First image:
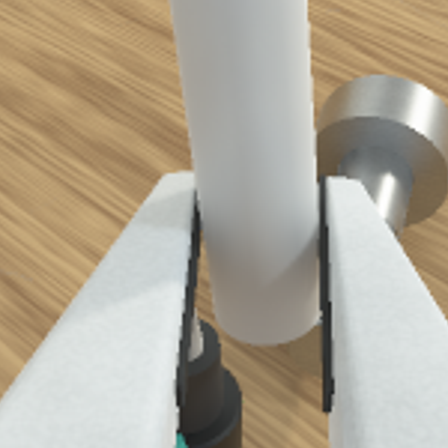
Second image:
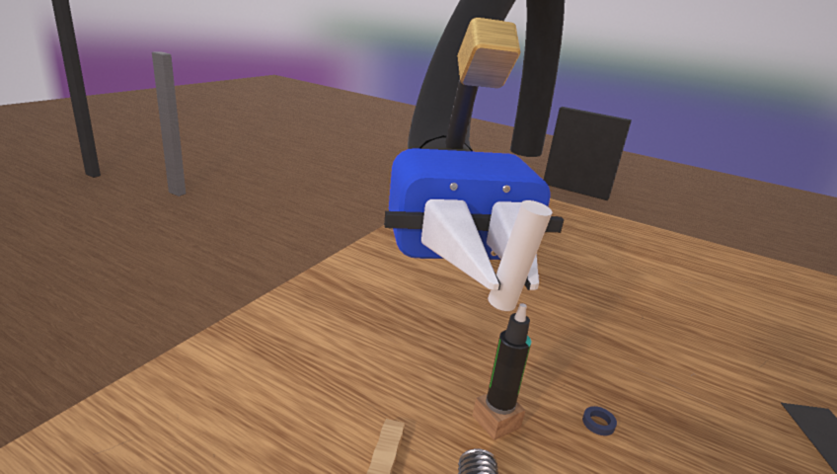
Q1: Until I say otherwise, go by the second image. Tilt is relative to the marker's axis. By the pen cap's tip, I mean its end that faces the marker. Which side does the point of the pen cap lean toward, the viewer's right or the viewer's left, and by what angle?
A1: The viewer's left, 7°
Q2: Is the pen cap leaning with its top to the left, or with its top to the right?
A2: Top to the right
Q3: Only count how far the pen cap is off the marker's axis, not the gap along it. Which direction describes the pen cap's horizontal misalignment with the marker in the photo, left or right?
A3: Left
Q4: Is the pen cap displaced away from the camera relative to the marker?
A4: No
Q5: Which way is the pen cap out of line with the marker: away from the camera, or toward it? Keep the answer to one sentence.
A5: It is out of line toward the camera.
